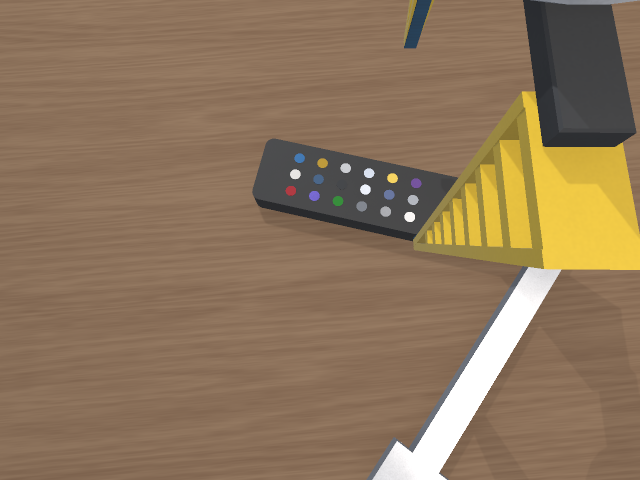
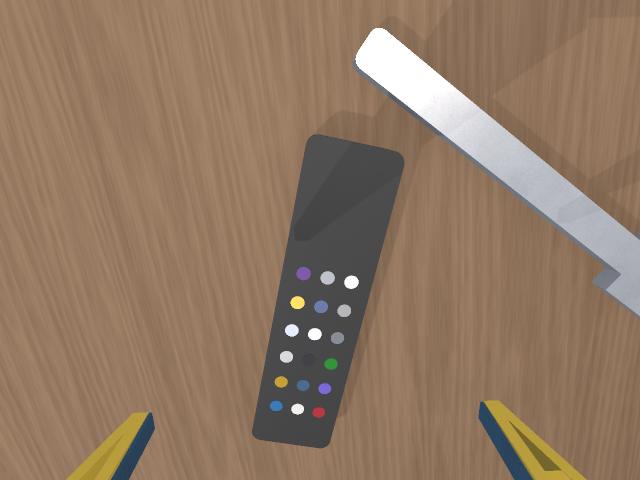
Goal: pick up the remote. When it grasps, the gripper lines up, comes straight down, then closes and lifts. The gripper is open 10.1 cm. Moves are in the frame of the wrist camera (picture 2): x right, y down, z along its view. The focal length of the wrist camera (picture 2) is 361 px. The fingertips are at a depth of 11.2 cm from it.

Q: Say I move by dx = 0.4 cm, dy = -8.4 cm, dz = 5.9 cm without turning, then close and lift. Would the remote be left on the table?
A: No.
